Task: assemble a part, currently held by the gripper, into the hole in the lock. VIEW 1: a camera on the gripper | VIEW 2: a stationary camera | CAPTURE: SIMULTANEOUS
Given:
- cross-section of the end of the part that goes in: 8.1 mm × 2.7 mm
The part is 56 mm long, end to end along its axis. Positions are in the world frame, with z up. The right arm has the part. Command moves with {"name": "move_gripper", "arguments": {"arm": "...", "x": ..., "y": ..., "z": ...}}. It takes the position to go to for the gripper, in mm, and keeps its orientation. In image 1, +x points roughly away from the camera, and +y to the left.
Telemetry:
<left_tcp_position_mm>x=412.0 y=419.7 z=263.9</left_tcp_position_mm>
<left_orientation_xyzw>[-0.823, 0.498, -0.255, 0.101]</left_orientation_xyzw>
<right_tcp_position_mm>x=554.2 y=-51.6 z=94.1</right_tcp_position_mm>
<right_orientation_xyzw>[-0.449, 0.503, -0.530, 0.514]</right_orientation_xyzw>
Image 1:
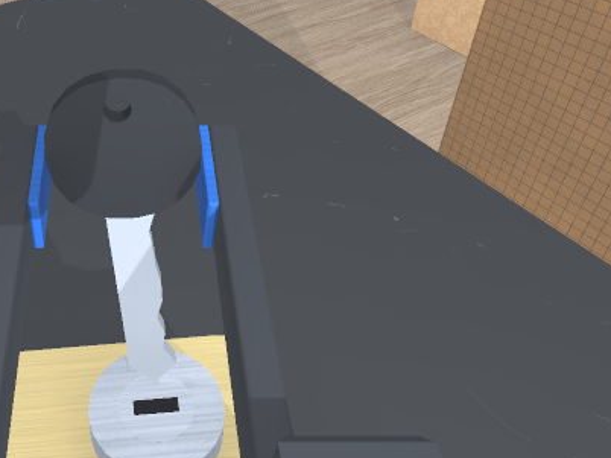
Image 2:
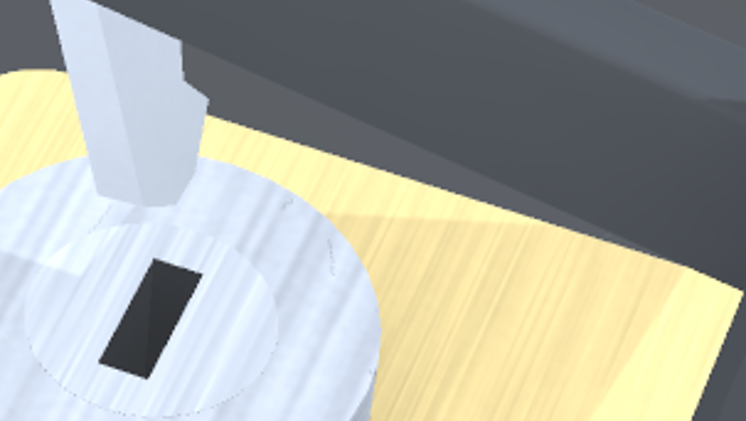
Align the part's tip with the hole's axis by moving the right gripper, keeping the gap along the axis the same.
{"name": "move_gripper", "arguments": {"arm": "right", "x": 554.3, "y": -51.7, "z": 94.1}}
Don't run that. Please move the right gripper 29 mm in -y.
{"name": "move_gripper", "arguments": {"arm": "right", "x": 554.2, "y": -80.6, "z": 94.1}}
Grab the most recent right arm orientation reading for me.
[-0.449, 0.503, -0.530, 0.514]
